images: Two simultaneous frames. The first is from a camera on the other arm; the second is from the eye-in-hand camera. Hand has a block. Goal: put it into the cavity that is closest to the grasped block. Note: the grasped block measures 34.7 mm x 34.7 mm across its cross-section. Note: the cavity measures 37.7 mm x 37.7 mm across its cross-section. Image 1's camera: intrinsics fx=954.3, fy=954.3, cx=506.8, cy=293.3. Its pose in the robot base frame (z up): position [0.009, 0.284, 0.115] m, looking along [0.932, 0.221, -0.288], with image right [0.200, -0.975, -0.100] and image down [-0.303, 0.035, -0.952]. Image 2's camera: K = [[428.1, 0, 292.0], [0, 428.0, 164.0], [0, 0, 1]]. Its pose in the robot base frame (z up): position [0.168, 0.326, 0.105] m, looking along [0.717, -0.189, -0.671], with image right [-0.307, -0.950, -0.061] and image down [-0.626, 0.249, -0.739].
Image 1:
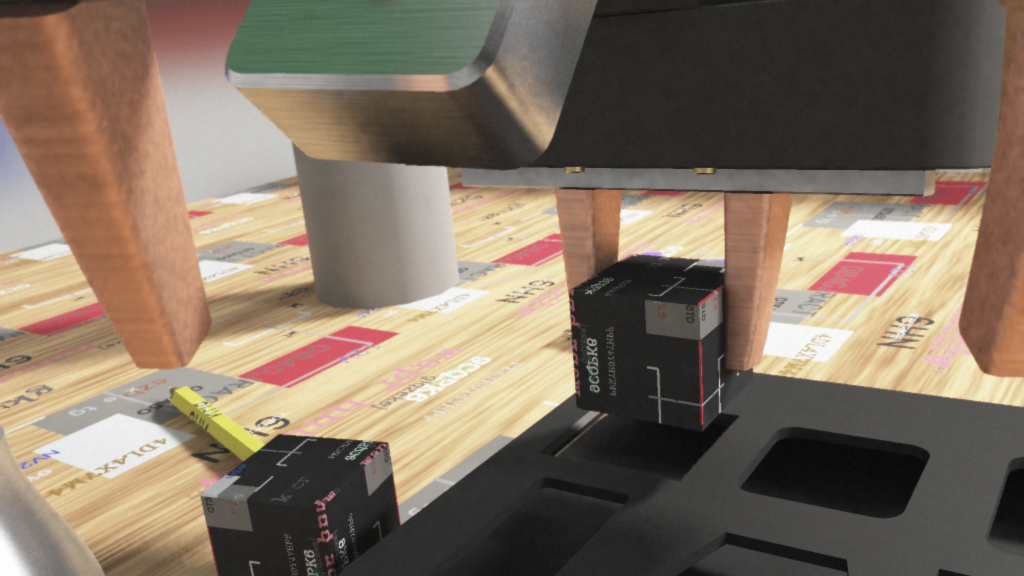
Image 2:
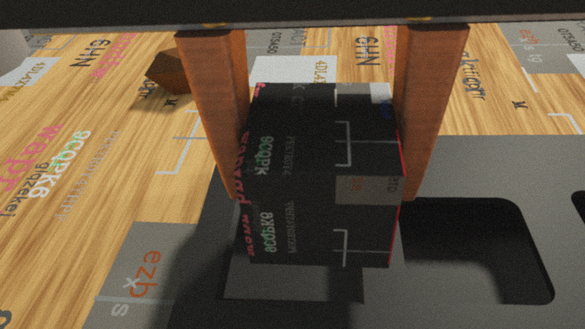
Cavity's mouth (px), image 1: x=641, y=433
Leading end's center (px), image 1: x=666, y=394
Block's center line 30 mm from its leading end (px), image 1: x=662, y=285
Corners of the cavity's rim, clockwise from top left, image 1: x=546, y=451, x=611, y=398, x=732, y=417, x=677, y=477
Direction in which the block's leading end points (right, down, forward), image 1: [0.08, 0.95, 0.30]
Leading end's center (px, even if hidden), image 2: x=320, y=214
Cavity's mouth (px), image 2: x=293, y=241
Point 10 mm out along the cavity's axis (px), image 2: x=291, y=220
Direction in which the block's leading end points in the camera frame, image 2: [0.04, 0.74, 0.67]
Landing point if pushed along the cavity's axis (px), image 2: x=320, y=243
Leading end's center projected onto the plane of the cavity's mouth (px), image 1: x=668, y=439
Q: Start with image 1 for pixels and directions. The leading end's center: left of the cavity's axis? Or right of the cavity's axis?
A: Right
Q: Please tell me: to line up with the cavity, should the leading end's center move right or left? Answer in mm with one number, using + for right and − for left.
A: -7
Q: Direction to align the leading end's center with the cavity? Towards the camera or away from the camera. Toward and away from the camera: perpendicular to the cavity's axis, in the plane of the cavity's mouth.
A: Away
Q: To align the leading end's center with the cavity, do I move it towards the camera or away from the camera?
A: Away
